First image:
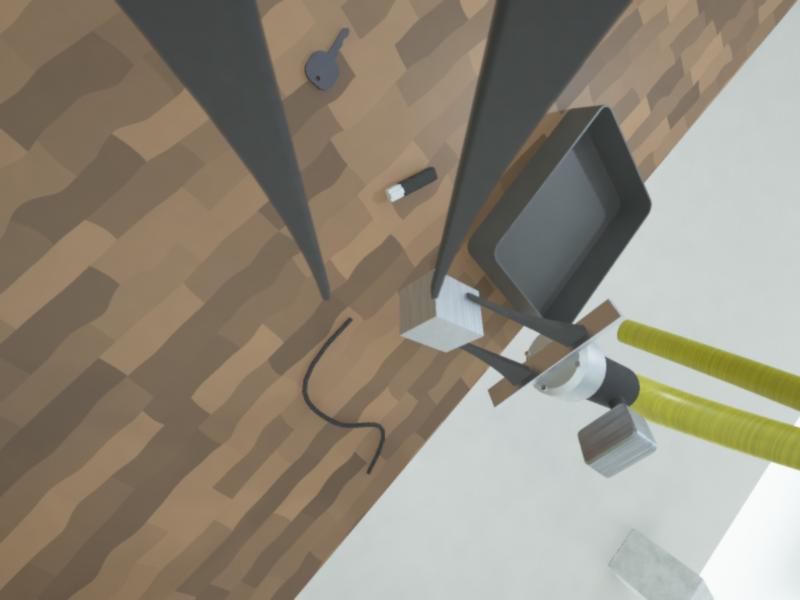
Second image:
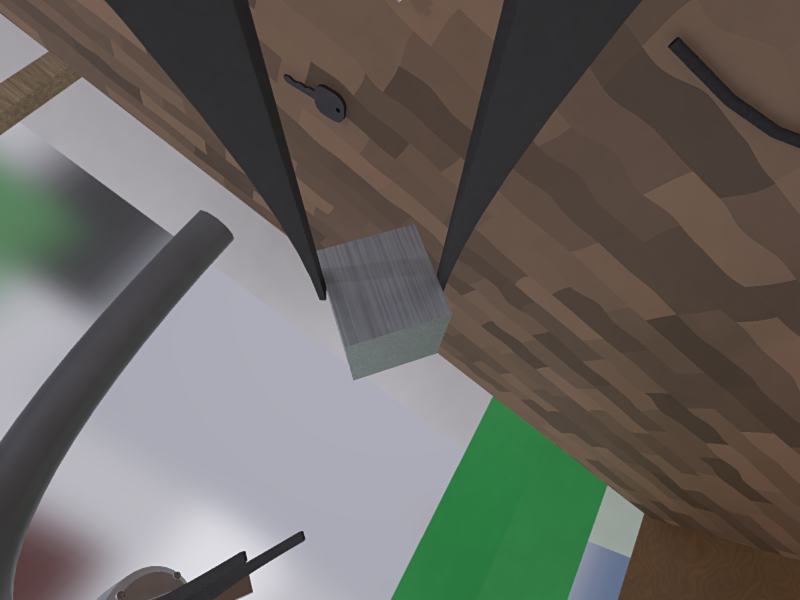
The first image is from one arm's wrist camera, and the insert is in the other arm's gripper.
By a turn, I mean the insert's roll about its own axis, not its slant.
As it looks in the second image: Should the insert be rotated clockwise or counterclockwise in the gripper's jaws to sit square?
clockwise

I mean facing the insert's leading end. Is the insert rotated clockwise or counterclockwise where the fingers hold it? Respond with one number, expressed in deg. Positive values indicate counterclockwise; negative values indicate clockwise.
-17

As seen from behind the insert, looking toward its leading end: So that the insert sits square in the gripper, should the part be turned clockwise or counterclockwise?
clockwise
